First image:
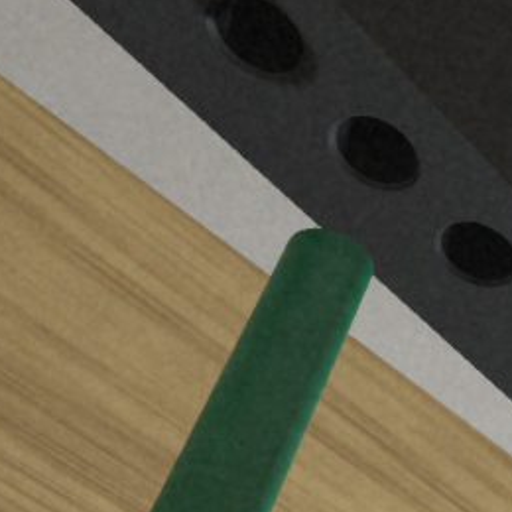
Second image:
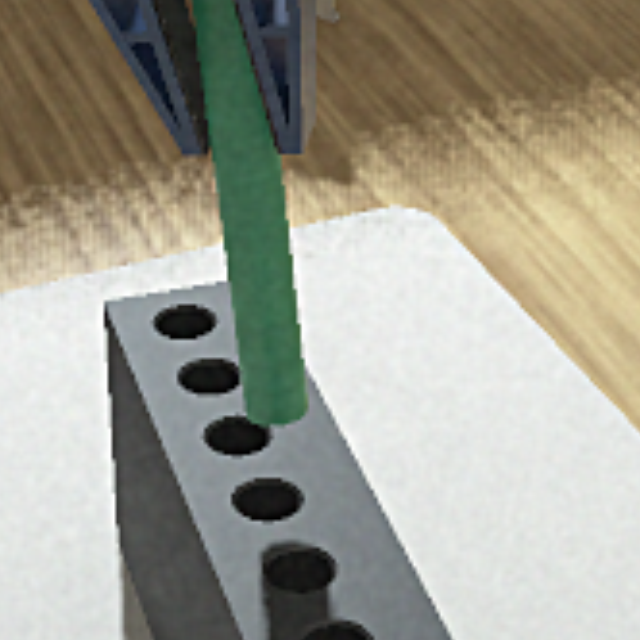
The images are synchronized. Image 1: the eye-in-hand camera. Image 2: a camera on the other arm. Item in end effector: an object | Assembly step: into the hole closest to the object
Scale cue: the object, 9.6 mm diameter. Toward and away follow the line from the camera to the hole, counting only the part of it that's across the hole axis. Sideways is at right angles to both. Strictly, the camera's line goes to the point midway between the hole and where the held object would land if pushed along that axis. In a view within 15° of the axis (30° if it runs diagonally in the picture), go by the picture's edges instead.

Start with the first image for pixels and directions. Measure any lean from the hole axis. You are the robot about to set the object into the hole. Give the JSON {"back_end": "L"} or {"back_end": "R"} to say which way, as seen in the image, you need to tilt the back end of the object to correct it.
{"back_end": "L"}
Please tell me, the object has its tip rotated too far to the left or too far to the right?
Too far to the left.
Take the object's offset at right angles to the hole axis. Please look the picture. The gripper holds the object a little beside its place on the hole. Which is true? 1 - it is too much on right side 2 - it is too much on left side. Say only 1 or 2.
1
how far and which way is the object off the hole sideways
2.2 mm right
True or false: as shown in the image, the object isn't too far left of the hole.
True
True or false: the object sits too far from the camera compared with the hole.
True
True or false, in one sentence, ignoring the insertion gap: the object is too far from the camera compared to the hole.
True, it is too far from the camera.
